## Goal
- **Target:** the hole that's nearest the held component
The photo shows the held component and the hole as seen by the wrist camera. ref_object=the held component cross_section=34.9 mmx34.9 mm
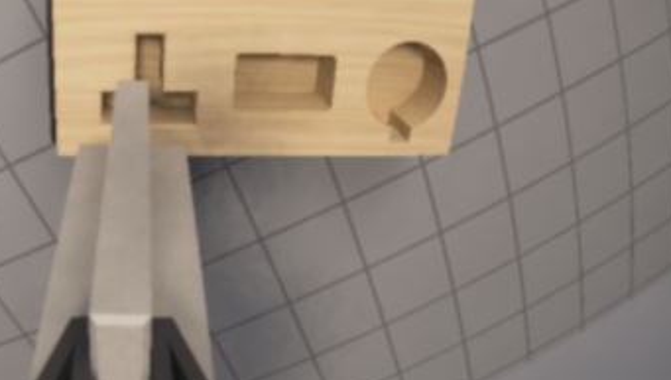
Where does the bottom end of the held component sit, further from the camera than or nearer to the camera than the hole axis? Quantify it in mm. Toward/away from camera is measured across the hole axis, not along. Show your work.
Tip at (132, 129), hole at (149, 81)
Gap along the axis ≈ 32.5 mm
Pushed straight in, it lands at (131, 97)
Its miss has a component of 15.2 px further from the camera
Scale that way ≈ 2.55 px/mm
Offset = 15.2 / 2.55 = 6.0 mm
Answer: 6.0 mm further

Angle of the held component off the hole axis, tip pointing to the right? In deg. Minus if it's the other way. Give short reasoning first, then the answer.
Tip at (132, 129)
50 mm back along its center line: (128, 208)
If it were straight, that would be at (134, 201)
The difference has a component of 7.0 px to the left
At about 3.92 px/mm, that's 7.0 / 3.92 = 1.8 mm
Its back end leans asin(1.8 / 50) = 2° that way, so its tip points to the right
Answer: 2

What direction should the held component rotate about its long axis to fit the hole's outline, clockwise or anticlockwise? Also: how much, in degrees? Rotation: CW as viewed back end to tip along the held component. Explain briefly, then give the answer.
Across its tip, its midline runs from (82, 128) to (181, 130)
Matched to the hole, that would run from (82, 128) to (181, 130)
So it's rolled about 0°
Answer: 0 degrees

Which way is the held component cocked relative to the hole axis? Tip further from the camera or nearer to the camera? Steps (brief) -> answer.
If it were straight, the held component would be seen about 21° from end-on
It's seen about 24° from end-on
Its back end leans 24 - 21 = 3° further from the camera, so its tip points nearer to the camera
Answer: nearer
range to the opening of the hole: 23.5 cm
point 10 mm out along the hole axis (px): (150, 89)
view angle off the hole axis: 17 degrees
